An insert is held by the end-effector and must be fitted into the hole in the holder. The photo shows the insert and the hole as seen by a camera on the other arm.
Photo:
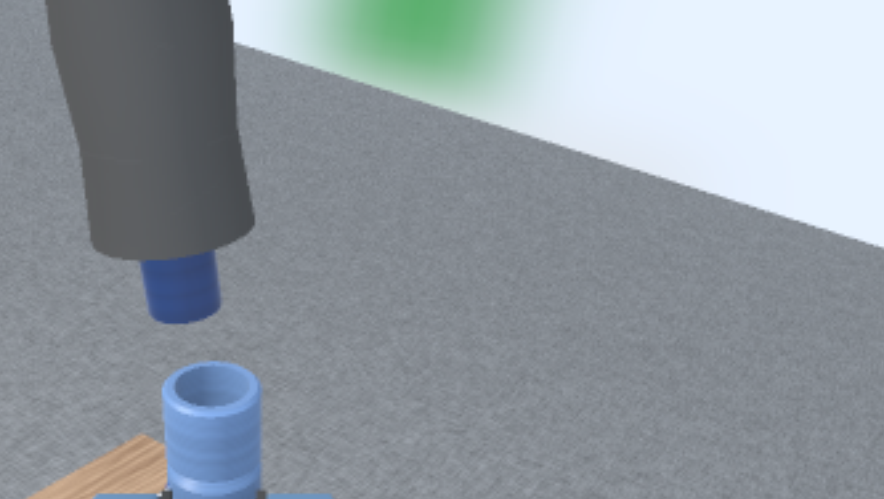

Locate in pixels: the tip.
(185, 309)

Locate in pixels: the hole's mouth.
(212, 385)

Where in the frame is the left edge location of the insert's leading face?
(148, 313)

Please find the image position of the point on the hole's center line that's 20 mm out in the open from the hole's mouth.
(206, 190)

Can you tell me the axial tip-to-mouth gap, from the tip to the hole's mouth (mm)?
11 mm

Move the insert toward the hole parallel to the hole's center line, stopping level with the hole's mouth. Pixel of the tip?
(190, 410)

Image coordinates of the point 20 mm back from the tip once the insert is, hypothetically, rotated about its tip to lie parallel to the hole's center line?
(175, 77)

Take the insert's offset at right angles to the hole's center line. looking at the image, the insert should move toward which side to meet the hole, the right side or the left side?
the right side

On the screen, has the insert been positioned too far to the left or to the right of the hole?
It has been positioned too far to the left.

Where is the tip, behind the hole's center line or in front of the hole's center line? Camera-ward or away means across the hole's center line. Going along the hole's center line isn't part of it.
In front

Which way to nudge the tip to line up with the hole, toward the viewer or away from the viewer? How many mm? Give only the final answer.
Away, 4 mm

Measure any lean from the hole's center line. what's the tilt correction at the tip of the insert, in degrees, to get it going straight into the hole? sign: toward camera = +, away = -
-6°

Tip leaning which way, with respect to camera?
Toward the camera.
